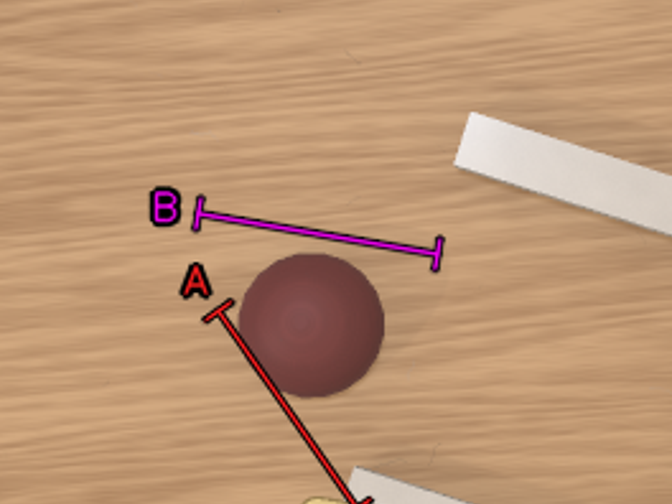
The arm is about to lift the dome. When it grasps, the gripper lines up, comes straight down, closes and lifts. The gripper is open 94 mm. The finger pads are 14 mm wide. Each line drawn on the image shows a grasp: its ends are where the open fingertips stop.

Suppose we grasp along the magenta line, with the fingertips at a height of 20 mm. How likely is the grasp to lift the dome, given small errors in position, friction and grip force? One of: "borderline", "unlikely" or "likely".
unlikely
